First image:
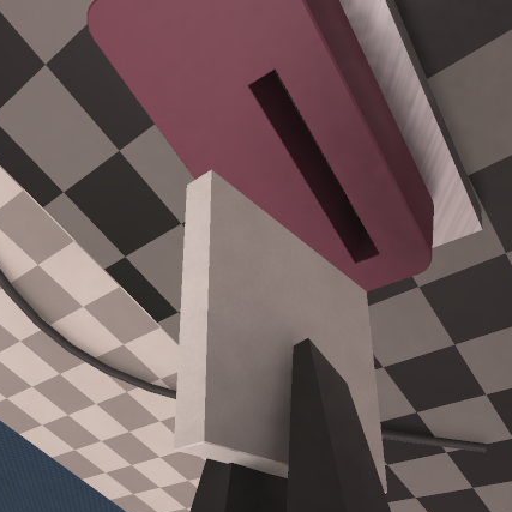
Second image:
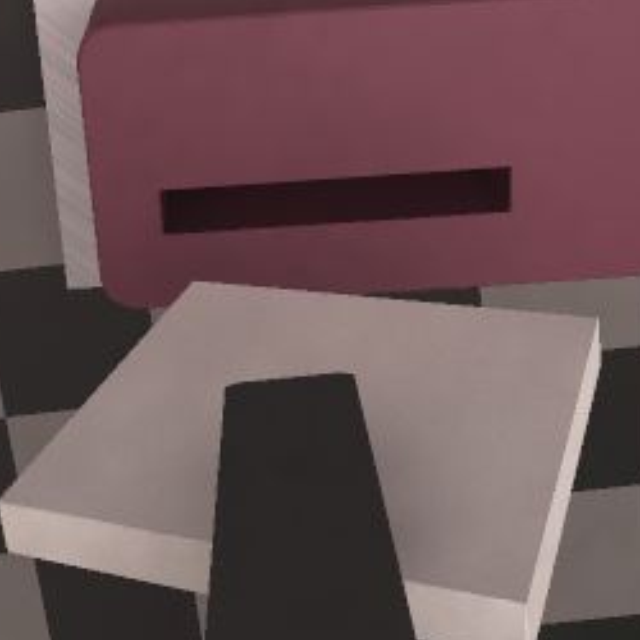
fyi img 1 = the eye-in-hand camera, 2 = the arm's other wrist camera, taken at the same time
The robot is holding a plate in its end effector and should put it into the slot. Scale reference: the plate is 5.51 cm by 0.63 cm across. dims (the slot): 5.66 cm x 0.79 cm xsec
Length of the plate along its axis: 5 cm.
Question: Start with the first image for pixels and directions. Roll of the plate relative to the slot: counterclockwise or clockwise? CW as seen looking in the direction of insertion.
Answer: counterclockwise
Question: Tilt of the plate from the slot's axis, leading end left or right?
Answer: left
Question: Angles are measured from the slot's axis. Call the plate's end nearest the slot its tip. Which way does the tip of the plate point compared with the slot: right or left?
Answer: Left
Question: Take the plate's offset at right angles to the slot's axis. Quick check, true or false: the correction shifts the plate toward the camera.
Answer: False
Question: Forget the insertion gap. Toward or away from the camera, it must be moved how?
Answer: Away from the camera
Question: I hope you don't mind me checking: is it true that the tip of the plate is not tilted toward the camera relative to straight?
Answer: No
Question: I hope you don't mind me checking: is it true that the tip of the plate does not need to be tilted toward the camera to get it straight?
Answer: Yes
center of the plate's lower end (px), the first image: [290, 245]
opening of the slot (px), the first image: [319, 177]
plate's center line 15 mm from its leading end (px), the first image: [292, 305]
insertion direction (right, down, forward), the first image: [0.19, -0.70, 0.69]
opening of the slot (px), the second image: [335, 201]
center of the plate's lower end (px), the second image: [383, 318]
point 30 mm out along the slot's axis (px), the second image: [358, 292]
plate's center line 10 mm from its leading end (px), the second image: [361, 358]
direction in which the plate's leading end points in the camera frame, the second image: [0.41, -0.28, 0.87]
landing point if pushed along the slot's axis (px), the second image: [352, 204]
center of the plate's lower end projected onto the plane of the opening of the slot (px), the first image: [317, 168]
